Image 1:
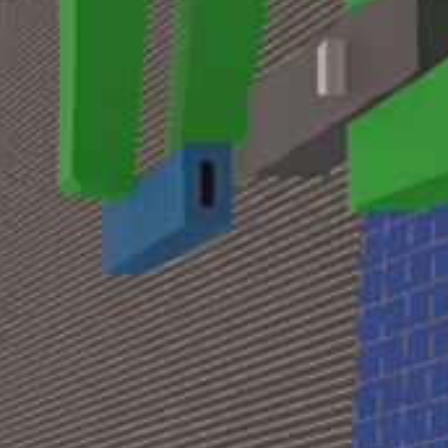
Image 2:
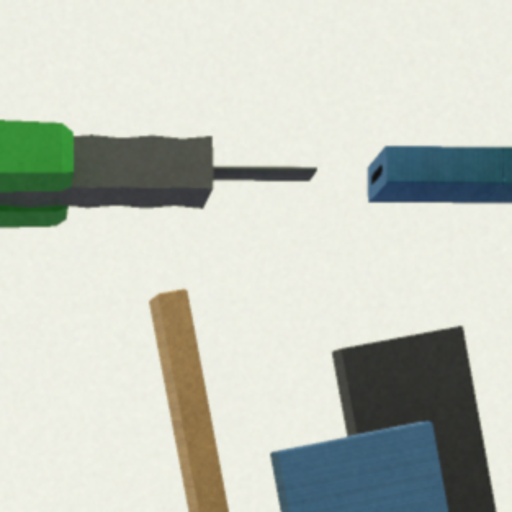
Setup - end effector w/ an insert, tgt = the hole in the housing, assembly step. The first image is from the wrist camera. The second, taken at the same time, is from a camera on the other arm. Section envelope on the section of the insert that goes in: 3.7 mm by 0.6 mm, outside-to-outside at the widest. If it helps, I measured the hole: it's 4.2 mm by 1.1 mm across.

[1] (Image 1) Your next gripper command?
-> It's lined up and straight, so push it straight in.
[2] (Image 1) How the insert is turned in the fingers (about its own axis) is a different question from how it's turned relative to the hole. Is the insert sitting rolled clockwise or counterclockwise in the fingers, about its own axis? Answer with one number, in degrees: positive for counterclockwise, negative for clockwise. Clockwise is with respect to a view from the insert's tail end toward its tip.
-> 0
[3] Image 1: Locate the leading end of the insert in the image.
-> (235, 165)
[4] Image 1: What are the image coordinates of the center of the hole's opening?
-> (207, 183)
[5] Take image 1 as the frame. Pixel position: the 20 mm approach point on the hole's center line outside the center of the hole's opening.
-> (290, 128)
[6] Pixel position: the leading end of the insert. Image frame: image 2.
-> (313, 174)
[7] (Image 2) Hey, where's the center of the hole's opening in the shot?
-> (376, 174)
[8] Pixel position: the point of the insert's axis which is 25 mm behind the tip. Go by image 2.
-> (91, 172)
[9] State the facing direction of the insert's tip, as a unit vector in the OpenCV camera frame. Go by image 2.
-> [1.00, 0.00, 0.02]
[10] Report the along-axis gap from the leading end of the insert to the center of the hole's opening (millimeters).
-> 7.2 mm
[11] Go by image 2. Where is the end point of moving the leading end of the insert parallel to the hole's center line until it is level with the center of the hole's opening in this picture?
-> (376, 174)
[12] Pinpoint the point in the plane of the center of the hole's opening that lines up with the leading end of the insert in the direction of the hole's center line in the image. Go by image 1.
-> (207, 183)
